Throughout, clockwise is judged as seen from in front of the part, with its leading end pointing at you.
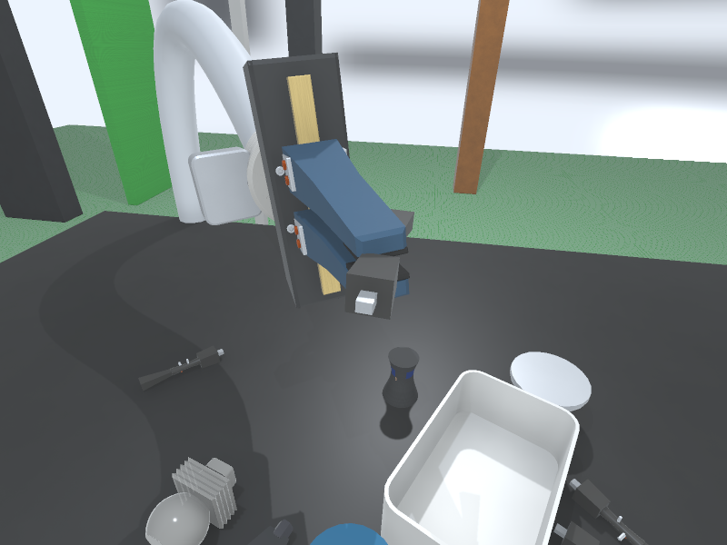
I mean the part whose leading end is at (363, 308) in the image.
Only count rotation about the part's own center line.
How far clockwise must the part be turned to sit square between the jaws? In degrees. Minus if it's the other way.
-9

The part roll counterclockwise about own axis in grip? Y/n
No
